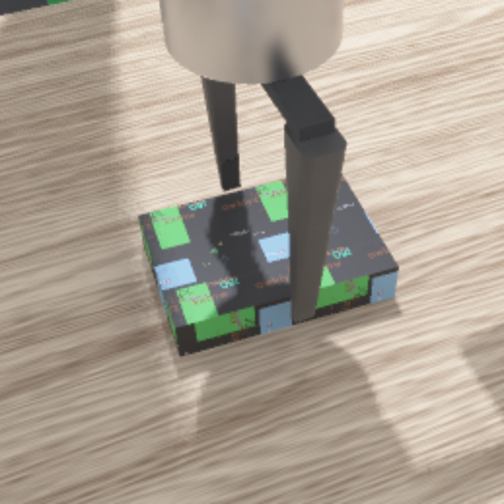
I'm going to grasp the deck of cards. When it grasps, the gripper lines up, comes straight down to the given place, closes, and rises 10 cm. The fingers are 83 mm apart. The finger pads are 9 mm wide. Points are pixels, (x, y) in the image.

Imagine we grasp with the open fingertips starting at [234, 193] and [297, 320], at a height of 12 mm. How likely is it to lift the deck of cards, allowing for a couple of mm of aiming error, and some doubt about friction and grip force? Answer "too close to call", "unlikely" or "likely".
likely
